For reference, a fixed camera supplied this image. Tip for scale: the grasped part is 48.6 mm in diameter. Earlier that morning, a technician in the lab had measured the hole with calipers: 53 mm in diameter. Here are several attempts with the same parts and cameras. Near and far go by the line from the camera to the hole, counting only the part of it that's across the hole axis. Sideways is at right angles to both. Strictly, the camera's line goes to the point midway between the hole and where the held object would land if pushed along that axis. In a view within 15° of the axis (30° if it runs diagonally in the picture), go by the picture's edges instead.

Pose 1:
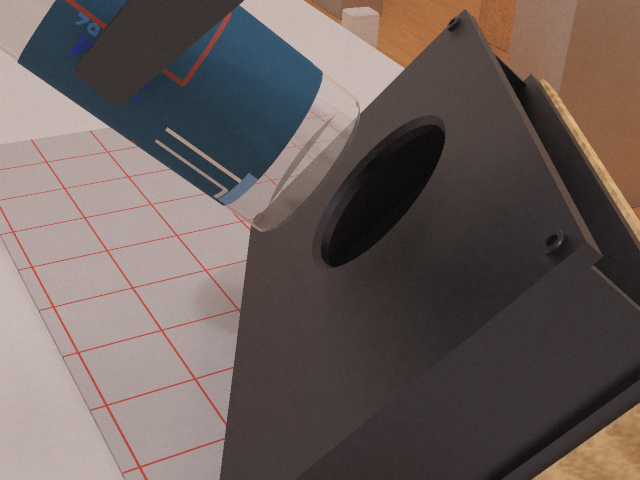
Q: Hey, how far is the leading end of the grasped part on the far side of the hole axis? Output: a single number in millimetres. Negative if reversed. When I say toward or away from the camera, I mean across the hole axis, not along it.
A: 3.4
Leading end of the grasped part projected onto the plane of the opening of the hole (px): [357, 205]
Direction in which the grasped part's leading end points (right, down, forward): [0.77, 0.55, 0.32]

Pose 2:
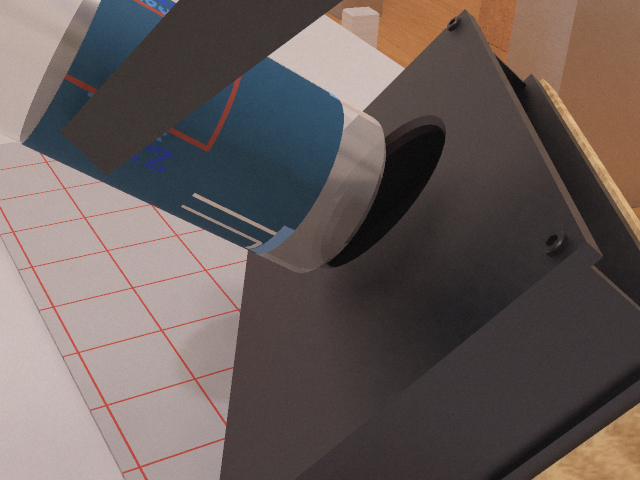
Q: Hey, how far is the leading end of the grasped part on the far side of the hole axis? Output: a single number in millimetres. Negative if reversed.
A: -11.3
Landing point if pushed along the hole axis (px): [367, 221]
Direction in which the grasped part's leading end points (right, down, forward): [0.81, 0.40, 0.42]

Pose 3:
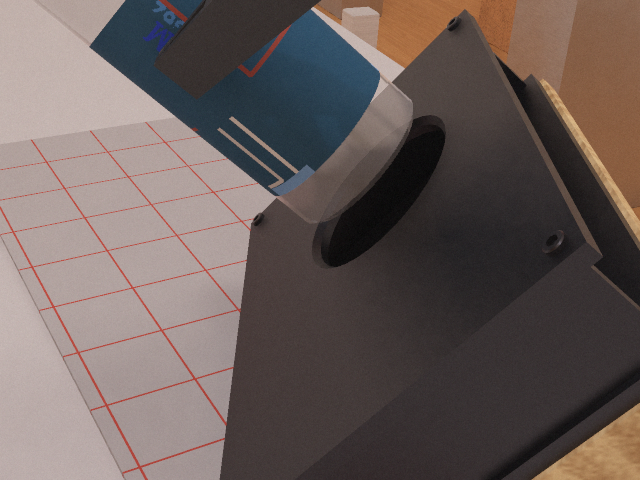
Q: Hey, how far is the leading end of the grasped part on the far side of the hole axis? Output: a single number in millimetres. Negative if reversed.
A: 8.5
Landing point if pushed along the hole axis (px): [375, 175]
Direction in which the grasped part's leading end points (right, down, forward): [0.74, 0.59, 0.31]

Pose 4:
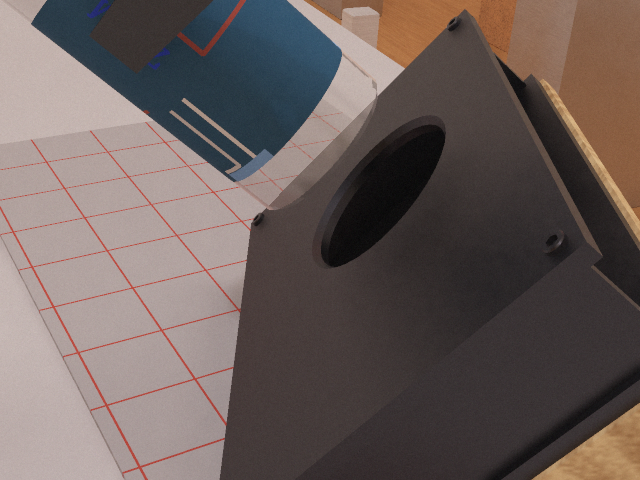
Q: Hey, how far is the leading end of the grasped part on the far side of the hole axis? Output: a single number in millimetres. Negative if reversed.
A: 0.0
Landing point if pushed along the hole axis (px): [375, 190]
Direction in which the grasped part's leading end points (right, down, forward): [0.74, 0.58, 0.34]

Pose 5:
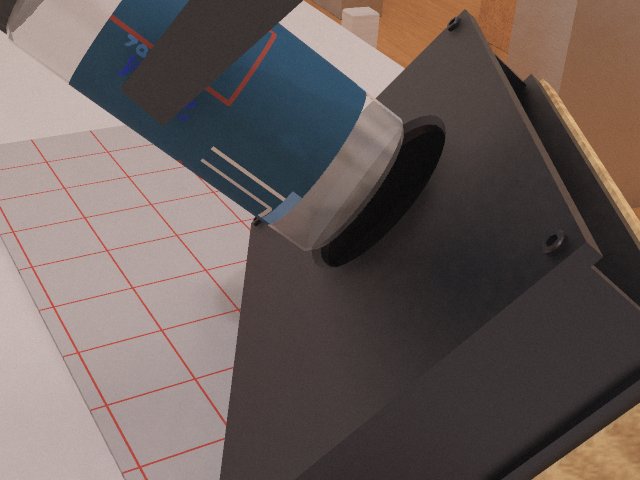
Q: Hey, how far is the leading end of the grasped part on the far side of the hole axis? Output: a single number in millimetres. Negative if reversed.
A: 0.4
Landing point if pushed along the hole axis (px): [368, 198]
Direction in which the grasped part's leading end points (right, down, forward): [0.79, 0.56, 0.25]
